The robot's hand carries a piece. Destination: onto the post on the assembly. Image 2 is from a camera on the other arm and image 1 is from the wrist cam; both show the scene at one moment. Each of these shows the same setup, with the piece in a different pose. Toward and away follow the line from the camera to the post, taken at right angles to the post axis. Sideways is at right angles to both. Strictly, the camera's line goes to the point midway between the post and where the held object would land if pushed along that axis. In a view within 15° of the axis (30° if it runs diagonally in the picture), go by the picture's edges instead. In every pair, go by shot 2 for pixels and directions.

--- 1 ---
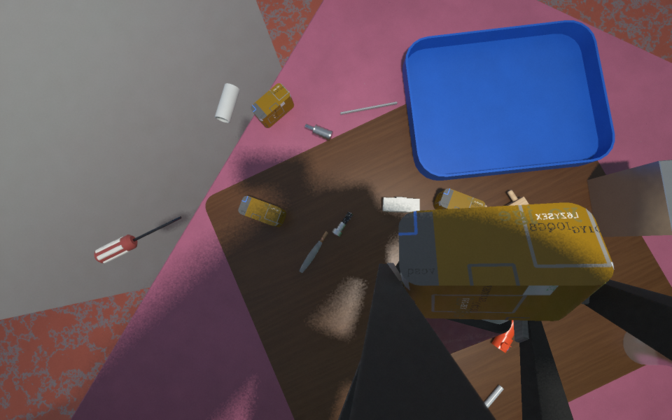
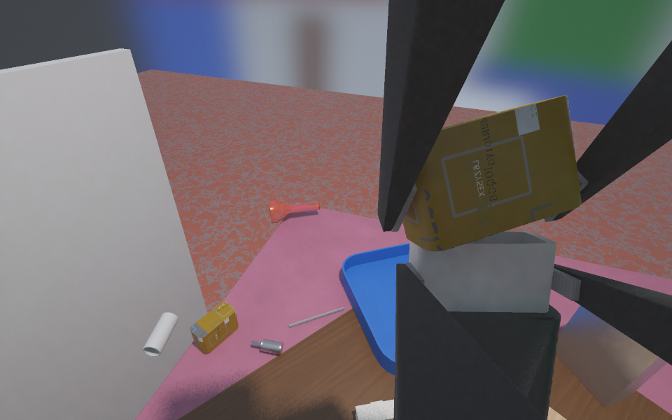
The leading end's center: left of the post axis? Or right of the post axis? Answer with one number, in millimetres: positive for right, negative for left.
2.5
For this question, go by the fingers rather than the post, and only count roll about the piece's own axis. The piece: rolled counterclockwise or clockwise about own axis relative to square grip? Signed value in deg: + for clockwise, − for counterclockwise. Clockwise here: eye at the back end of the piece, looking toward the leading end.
4.5
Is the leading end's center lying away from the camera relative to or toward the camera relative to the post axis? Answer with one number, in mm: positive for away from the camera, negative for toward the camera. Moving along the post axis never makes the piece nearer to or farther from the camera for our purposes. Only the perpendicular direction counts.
-5.5
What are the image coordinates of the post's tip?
(478, 236)
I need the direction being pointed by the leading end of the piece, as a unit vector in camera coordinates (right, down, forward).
[0.26, 0.95, 0.18]

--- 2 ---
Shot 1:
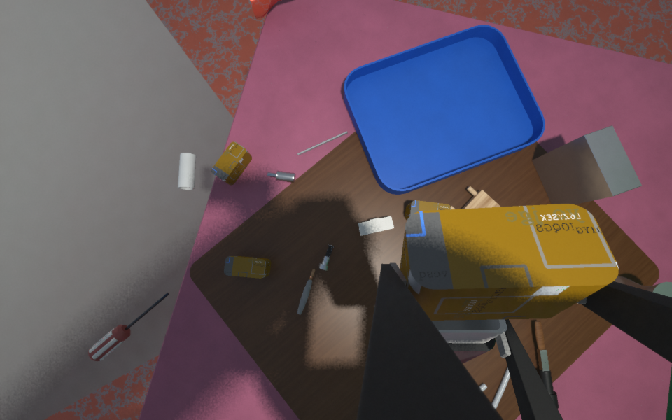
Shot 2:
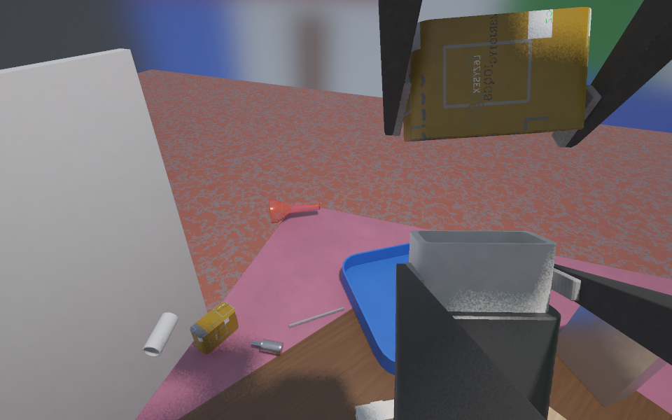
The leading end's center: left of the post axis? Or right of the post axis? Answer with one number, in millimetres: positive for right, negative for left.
-0.2
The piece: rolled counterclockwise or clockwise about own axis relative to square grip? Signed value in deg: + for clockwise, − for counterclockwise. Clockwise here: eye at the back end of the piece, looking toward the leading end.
0.1
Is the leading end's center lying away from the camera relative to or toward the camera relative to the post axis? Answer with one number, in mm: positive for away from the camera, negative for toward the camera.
0.2
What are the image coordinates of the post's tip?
(478, 236)
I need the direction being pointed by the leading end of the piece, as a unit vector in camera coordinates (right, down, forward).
[0.06, 0.98, 0.17]
